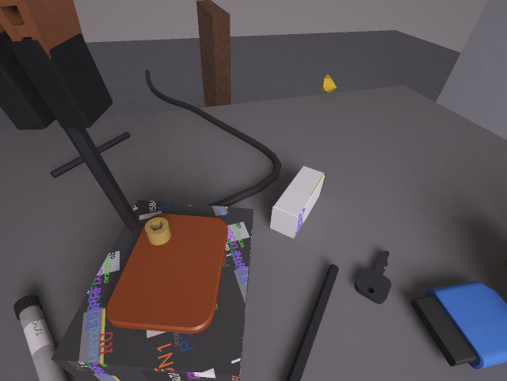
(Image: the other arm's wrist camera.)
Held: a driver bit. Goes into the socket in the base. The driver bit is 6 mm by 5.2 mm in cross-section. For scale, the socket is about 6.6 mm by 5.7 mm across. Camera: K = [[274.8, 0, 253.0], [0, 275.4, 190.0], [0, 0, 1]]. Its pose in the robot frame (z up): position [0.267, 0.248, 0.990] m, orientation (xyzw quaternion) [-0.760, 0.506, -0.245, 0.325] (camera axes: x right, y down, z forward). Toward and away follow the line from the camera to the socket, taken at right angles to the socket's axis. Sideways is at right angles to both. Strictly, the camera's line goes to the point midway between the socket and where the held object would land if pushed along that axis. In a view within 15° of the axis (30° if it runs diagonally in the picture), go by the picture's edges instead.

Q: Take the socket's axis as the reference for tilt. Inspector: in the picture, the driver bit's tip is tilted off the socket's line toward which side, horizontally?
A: Right
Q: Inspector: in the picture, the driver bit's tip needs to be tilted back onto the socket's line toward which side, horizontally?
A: Left
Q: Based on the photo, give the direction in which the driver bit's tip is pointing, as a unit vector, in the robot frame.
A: [0.08, -0.10, -0.99]
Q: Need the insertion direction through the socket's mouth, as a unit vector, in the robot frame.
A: [0.00, 0.00, -1.00]
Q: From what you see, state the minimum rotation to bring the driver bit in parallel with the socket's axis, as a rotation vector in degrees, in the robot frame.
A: [6, 5, 0]
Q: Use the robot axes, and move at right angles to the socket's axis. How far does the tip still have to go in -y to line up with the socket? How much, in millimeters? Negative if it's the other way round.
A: 6.0
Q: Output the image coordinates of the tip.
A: (134, 227)
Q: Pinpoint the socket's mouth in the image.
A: (156, 225)
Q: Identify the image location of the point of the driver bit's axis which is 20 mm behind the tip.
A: (116, 197)
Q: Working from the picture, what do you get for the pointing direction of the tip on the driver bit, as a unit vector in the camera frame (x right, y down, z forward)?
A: [0.08, 0.72, 0.69]
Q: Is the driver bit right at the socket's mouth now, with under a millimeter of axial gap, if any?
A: no
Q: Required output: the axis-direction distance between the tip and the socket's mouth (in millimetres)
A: 3.8
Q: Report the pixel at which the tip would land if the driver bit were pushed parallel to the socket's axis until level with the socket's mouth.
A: (136, 232)
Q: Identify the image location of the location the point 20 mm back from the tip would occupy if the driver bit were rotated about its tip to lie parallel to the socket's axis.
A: (123, 195)
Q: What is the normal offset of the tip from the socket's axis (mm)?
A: 9.4
